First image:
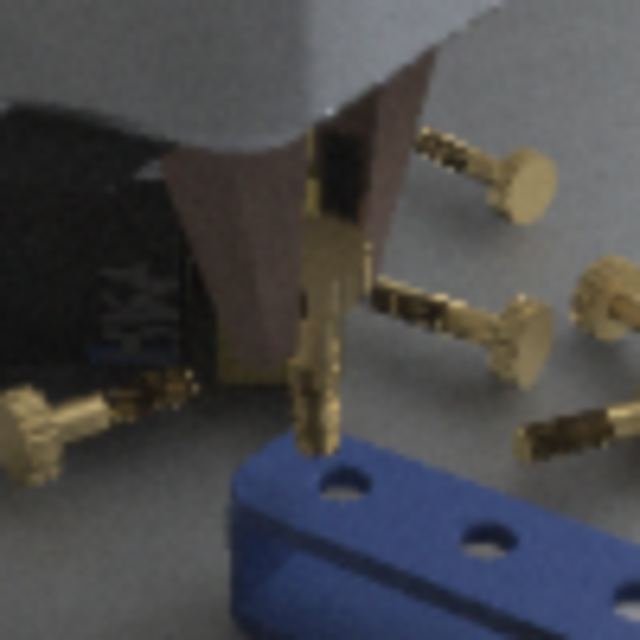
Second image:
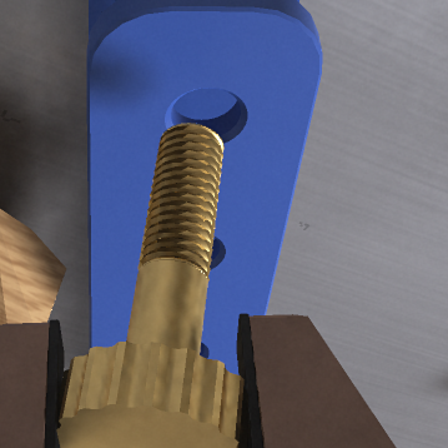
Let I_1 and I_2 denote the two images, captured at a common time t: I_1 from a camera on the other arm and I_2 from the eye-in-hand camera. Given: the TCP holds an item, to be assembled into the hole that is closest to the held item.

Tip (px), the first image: [317, 444]
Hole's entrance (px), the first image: [341, 482]
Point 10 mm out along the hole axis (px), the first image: [343, 433]
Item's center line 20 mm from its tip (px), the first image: [313, 352]
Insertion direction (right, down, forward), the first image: [0.01, 0.81, 0.59]
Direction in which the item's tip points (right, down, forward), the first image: [0.06, 0.70, 0.71]
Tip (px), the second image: [191, 143]
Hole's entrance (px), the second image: [206, 118]
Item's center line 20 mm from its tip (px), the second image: [172, 279]
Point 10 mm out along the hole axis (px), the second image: [211, 176]
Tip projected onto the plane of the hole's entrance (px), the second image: [188, 98]
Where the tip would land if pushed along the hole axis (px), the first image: [316, 483]
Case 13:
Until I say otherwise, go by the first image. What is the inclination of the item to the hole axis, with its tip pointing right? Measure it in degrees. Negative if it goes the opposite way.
3
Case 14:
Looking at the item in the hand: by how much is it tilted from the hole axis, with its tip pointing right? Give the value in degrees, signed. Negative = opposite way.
3
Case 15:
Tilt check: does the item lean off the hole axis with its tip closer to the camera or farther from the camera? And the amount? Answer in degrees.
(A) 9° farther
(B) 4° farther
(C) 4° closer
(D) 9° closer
A
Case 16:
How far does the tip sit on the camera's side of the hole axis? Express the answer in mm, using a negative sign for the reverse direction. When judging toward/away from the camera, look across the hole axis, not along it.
0.3
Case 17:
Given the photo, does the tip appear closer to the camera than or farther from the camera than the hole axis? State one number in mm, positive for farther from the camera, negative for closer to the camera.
-0.3
